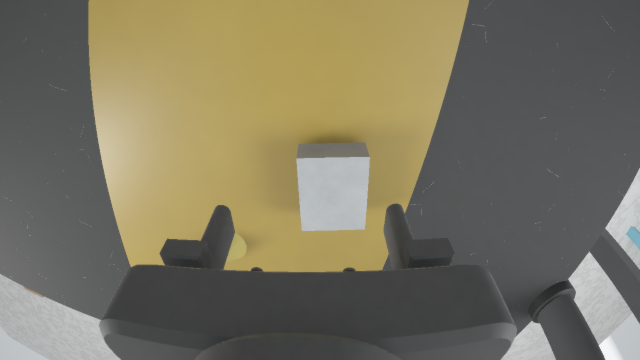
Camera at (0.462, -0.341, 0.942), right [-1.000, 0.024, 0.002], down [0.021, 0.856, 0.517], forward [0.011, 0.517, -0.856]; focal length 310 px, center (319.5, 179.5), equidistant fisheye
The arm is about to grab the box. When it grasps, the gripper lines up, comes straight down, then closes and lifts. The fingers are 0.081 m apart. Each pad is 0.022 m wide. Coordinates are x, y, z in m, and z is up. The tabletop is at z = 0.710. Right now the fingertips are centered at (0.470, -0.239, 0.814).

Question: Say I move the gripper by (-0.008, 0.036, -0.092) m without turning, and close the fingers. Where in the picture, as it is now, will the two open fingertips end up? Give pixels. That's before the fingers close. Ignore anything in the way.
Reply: (275, 185) and (371, 184)

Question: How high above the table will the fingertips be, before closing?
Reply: 0.013 m

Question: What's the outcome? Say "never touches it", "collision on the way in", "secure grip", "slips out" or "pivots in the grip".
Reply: secure grip

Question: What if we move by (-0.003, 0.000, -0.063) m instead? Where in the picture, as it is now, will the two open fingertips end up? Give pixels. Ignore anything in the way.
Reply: (258, 164) and (373, 163)

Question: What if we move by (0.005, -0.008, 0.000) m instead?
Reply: (222, 208) and (376, 207)

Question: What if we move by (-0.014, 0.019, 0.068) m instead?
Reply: (243, 352) and (433, 346)

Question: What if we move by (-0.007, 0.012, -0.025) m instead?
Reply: (256, 210) and (386, 208)
